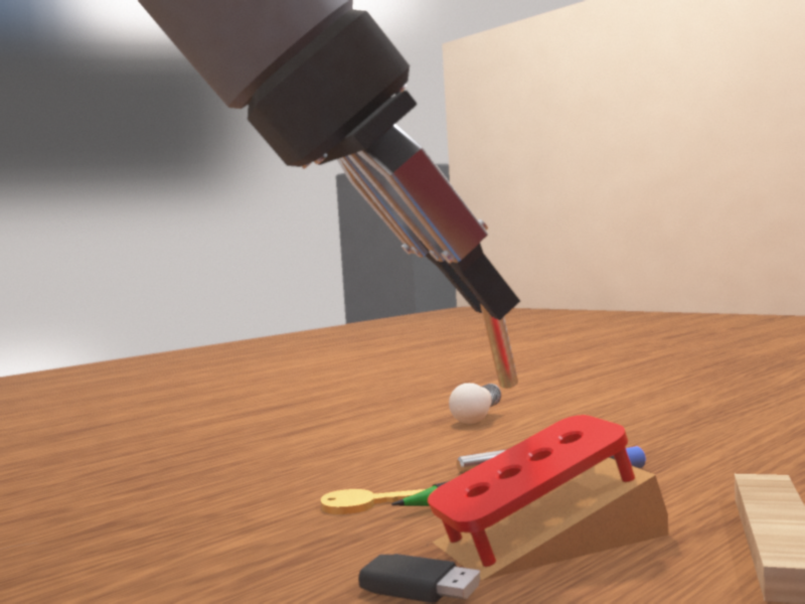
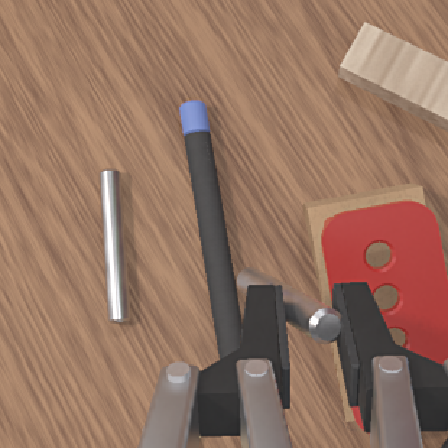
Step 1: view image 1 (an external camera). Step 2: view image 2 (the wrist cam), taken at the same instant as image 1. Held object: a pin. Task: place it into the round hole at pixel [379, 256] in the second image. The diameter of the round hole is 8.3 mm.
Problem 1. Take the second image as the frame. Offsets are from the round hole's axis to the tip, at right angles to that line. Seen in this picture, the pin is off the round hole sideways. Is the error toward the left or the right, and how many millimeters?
Toward the left, 40.3 mm

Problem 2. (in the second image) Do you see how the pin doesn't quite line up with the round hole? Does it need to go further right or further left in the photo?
It needs to go further right.

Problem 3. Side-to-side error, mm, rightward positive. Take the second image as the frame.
-40.3 mm

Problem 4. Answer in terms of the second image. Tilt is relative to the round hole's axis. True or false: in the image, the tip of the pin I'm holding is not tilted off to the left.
False

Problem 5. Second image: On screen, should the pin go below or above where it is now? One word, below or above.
above
